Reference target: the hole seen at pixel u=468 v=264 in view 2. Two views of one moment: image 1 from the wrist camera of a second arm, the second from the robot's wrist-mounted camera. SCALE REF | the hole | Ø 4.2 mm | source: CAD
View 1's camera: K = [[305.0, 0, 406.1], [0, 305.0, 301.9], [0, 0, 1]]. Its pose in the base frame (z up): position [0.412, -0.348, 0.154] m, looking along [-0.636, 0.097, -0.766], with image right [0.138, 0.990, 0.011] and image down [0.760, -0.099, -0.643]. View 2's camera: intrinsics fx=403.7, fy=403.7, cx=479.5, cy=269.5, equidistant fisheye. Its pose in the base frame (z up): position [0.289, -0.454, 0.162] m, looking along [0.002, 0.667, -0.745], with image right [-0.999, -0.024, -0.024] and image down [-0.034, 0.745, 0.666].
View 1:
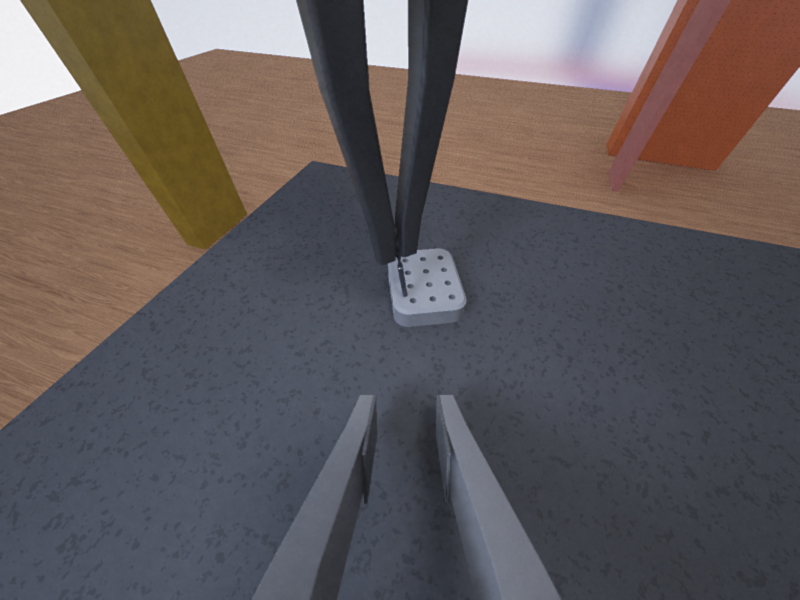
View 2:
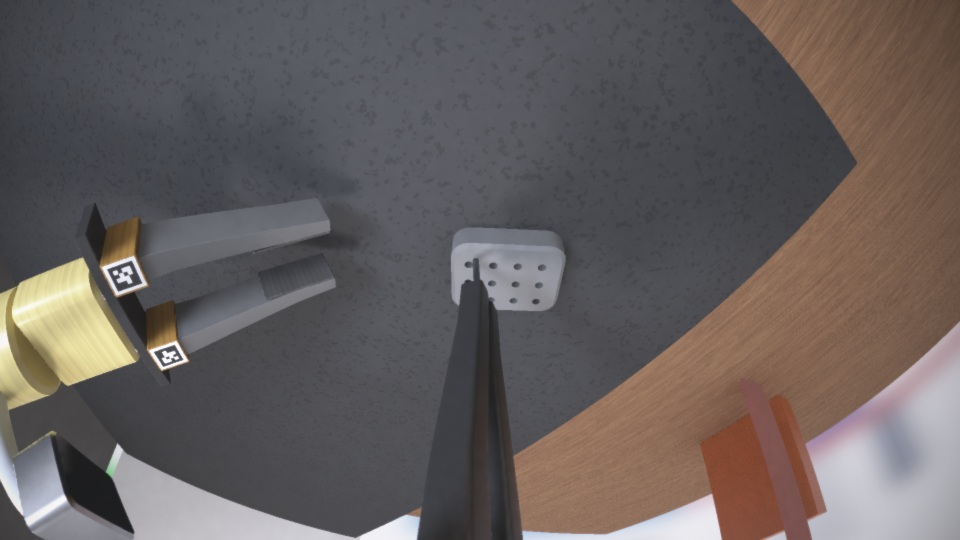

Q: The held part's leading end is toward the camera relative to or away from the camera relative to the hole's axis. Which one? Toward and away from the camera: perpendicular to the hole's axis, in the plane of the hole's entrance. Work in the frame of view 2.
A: toward
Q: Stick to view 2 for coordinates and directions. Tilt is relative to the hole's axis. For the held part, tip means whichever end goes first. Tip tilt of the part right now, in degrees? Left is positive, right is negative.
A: +3°
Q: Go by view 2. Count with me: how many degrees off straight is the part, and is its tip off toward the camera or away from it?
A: 7 degrees, away from the camera.
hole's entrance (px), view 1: (413, 300)
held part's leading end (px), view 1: (405, 295)
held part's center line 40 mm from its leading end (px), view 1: (395, 241)
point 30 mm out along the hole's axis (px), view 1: (414, 263)
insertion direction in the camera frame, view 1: [-0.01, 0.64, 0.77]
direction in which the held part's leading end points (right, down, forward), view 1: [0.12, 0.67, 0.73]
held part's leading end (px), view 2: (475, 260)
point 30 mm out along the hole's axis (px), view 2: (465, 310)
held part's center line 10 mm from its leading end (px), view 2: (476, 272)
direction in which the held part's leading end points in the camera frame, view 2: [-0.04, -0.57, 0.82]
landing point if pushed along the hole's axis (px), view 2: (475, 258)
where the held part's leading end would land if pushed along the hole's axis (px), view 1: (405, 297)
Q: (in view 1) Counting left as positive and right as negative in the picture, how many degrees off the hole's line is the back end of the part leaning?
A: 8°
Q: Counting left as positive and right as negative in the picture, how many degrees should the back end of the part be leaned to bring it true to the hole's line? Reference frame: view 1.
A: -8°
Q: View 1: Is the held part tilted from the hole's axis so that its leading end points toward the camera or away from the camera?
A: toward
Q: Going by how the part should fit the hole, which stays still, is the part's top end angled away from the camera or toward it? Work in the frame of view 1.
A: The top end is angled 2 degrees away from the camera.
